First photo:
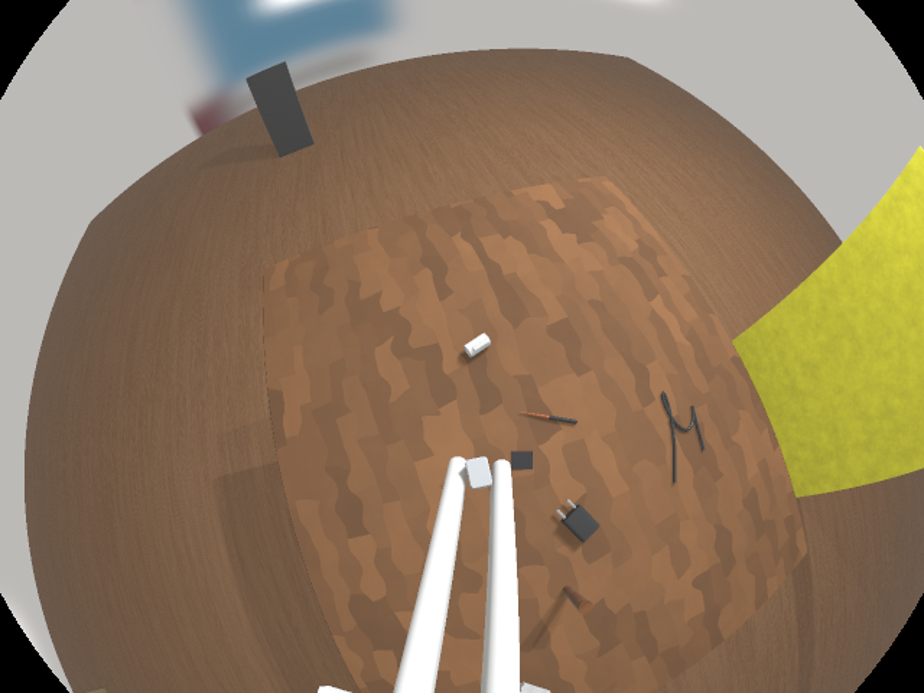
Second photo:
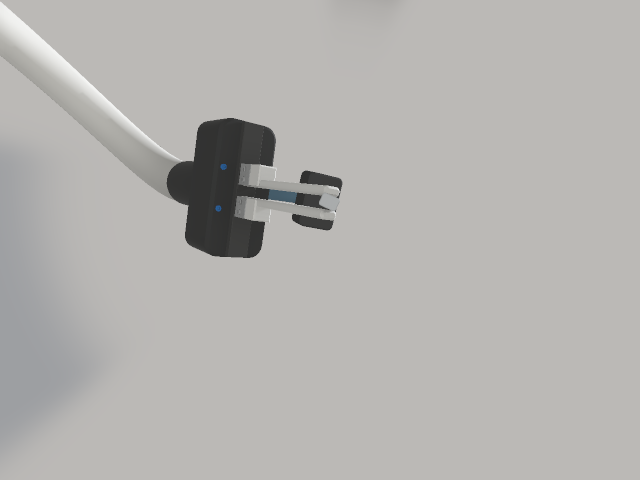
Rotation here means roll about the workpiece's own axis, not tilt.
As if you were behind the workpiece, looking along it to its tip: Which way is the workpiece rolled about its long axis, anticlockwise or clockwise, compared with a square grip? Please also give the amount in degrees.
anticlockwise, 16°
